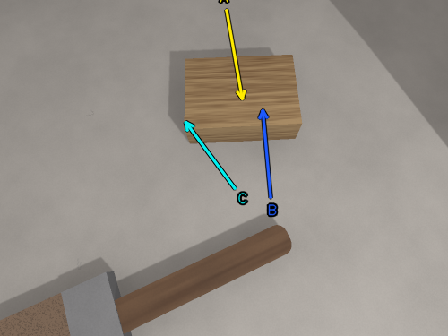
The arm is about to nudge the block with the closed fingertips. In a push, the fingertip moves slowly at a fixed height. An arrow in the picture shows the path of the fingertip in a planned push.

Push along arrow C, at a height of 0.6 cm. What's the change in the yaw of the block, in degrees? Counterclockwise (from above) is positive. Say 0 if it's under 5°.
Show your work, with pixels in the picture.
The push goes from (234, 188) to (185, 122).
In the picture, it goes mostly up.
The center of mass is at (241, 99). Projected to the push's height, it's at (240, 104).
The push's line passes left of the center of mass.
Pushing up, left of the center of mass, turns it clockwise.
Answer: -19
